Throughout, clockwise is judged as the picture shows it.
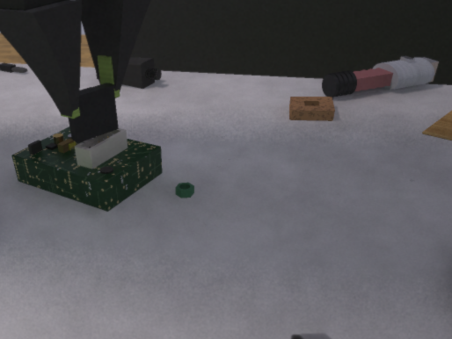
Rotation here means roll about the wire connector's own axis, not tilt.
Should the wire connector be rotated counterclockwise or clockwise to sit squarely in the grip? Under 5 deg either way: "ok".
Counterclockwise
